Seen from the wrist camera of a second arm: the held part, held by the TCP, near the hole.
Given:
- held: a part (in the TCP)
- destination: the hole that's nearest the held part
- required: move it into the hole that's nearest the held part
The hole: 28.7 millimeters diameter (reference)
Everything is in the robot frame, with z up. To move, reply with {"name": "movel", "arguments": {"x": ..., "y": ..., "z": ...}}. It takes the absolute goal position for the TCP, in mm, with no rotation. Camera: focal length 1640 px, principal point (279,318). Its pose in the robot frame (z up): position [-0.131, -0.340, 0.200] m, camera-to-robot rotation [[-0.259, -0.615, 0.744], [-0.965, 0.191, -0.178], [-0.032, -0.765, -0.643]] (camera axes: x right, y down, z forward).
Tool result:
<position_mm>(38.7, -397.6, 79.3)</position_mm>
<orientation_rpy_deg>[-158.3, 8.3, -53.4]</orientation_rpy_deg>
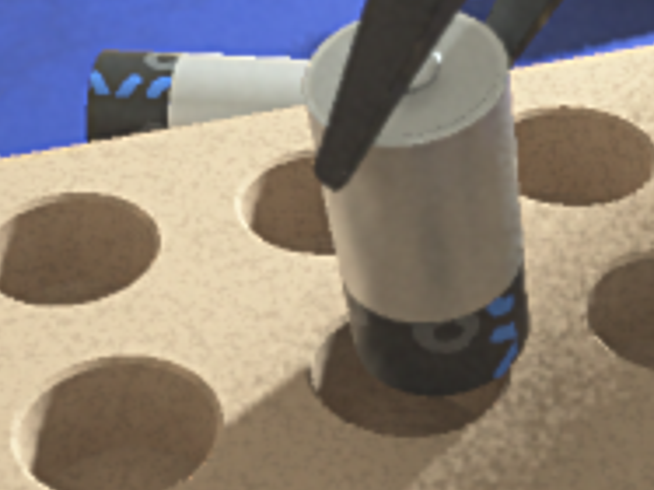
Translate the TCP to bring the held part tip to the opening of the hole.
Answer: {"name": "movel", "arguments": {"x": 37.5, "y": -392.2, "z": 74.6}}
